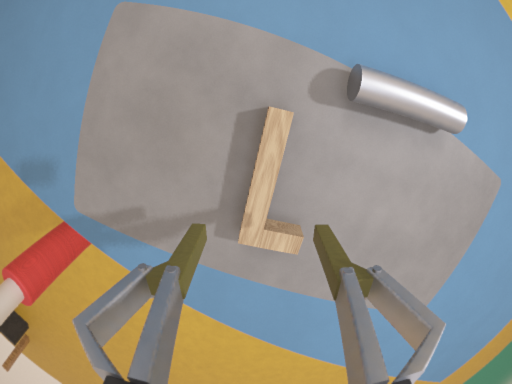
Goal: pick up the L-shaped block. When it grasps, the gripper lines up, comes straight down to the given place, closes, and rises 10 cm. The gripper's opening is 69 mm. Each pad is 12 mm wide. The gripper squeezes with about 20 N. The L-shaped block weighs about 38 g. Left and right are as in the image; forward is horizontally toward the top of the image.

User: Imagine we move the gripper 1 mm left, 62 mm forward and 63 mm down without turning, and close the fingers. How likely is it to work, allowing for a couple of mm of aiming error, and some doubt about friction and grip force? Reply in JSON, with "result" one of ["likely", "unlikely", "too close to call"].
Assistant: {"result": "likely"}

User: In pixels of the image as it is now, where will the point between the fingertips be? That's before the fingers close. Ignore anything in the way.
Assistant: (260, 125)

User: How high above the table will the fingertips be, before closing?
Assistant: 4 mm

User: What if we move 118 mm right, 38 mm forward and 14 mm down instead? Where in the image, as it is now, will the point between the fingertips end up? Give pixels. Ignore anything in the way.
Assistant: (419, 174)

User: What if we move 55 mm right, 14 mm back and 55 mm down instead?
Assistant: (322, 216)

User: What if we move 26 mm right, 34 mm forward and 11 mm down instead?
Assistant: (302, 176)

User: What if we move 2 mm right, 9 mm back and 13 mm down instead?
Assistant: (263, 235)
